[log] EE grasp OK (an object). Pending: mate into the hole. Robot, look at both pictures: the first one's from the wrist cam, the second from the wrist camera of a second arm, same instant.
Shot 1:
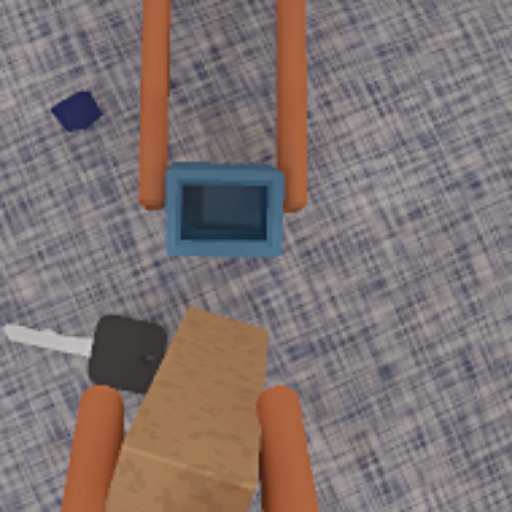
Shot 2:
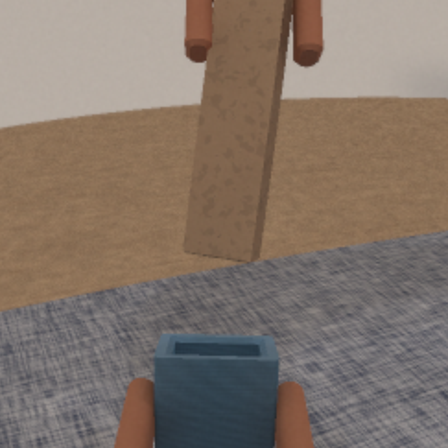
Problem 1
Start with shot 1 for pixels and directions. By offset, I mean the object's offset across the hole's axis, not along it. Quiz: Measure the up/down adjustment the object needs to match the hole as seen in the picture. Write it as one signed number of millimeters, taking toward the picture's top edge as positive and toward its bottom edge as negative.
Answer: +26.7 mm
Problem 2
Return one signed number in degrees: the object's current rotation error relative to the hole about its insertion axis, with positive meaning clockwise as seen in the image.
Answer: 16
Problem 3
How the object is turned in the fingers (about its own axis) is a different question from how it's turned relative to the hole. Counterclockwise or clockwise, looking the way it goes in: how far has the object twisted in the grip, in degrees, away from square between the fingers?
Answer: clockwise, 16 degrees
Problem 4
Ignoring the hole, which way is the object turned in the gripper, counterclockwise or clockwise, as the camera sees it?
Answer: It's turned clockwise in the gripper.
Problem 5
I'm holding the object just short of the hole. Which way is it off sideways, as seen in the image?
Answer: Left.
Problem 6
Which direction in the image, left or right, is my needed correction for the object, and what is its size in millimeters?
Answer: Right, 1.1 mm
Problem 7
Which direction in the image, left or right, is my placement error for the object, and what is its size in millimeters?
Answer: Left, 1.1 mm
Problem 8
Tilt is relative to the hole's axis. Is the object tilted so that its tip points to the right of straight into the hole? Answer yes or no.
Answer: yes
